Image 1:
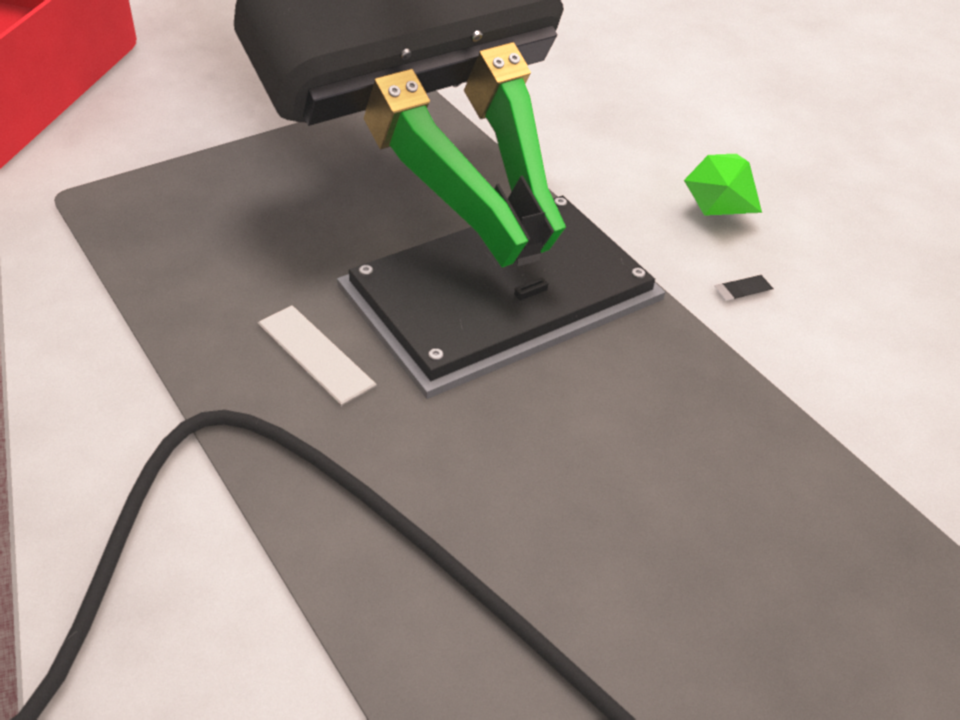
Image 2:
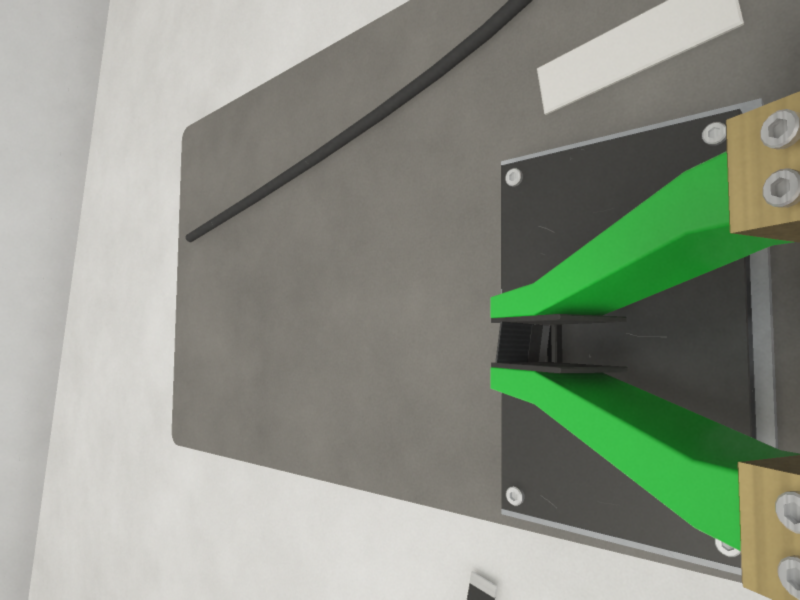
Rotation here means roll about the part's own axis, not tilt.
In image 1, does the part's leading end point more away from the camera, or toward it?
away
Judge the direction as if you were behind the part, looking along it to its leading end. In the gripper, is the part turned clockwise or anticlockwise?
clockwise
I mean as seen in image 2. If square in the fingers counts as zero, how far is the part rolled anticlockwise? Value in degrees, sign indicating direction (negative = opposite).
-8
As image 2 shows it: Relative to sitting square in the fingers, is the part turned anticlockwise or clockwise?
clockwise
